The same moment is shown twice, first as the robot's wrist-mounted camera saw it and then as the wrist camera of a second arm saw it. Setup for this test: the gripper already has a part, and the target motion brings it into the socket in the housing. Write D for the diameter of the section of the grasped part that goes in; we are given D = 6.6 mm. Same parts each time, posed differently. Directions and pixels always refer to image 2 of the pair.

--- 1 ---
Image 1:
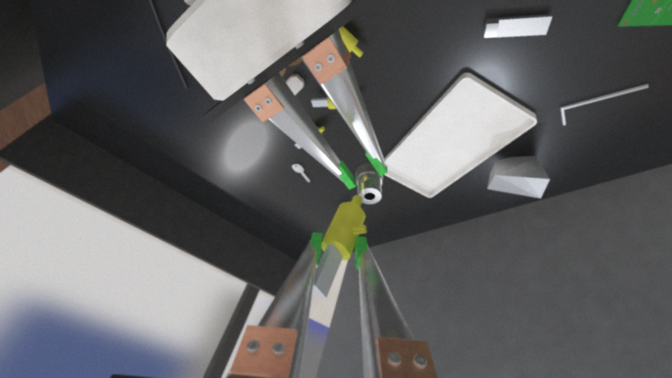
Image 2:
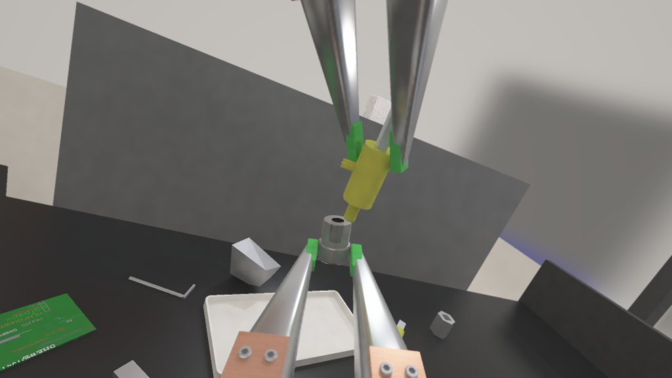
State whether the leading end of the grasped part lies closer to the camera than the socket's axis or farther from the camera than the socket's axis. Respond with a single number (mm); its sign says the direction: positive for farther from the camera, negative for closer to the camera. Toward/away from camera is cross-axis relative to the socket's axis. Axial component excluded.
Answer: -5.1

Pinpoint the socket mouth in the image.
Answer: (337, 220)

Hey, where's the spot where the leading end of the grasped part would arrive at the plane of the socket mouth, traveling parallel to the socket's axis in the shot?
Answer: (348, 224)

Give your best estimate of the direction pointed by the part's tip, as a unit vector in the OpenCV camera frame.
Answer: [-0.33, 0.84, 0.42]

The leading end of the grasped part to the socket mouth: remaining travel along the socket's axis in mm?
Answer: 3.6 mm

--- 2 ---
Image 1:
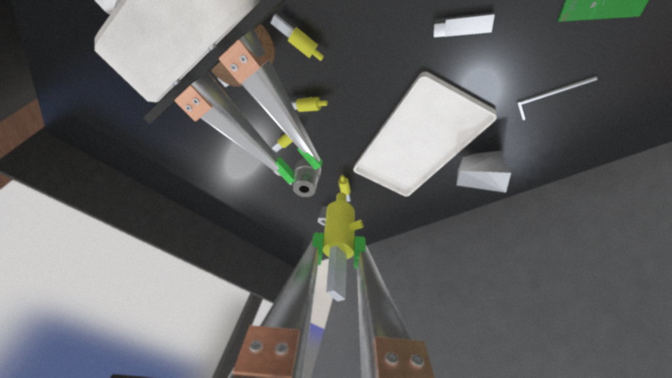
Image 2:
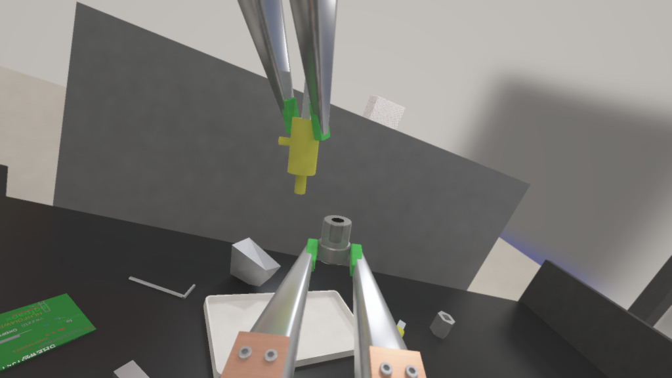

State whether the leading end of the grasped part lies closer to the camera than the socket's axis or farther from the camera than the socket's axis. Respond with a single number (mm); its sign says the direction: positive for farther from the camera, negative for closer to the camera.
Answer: +12.8

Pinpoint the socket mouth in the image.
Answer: (337, 220)

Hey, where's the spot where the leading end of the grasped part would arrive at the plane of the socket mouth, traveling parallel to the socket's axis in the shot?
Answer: (298, 208)

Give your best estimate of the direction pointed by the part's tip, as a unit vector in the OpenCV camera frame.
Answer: [-0.13, 0.96, 0.26]

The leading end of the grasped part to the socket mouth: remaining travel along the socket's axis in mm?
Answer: 9.9 mm
